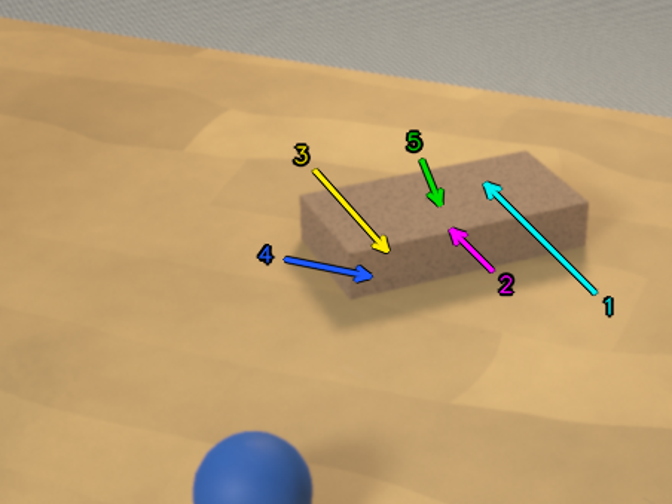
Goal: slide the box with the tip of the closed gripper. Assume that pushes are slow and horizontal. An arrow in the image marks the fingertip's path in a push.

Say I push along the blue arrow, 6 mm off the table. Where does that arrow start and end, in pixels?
From (286, 259) to (369, 276)

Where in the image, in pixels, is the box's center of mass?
(443, 220)

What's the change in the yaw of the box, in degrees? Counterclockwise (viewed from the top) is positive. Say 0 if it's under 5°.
13
